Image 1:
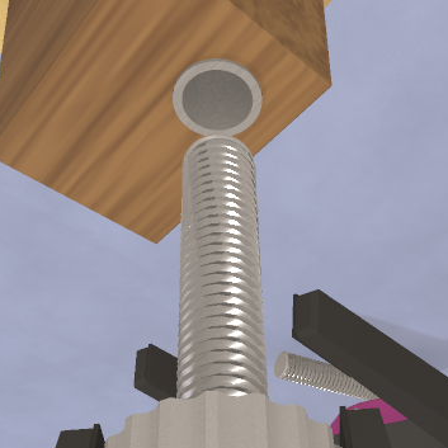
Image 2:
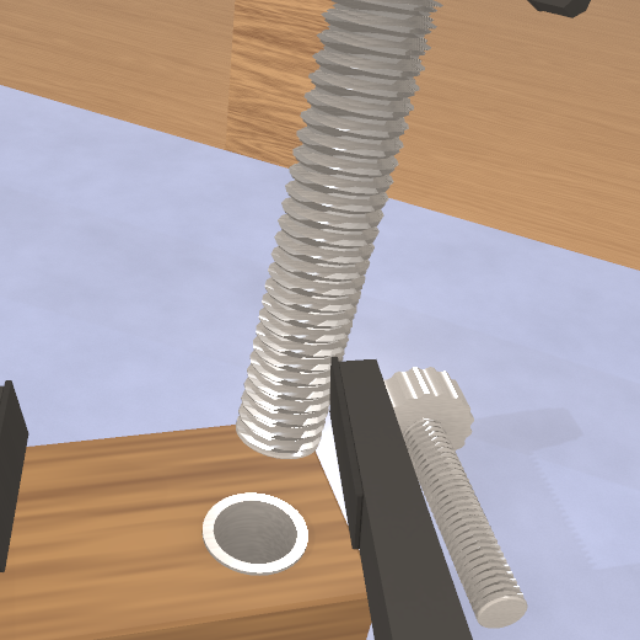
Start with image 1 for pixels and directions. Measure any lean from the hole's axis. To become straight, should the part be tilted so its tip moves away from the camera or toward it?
It should be tilted so its tip moves toward the camera.

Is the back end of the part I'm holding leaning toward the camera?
Yes.

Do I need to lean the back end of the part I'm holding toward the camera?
No.

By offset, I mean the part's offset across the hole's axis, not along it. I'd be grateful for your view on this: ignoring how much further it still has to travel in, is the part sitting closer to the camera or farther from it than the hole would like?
closer

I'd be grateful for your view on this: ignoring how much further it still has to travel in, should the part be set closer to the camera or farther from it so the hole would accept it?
farther
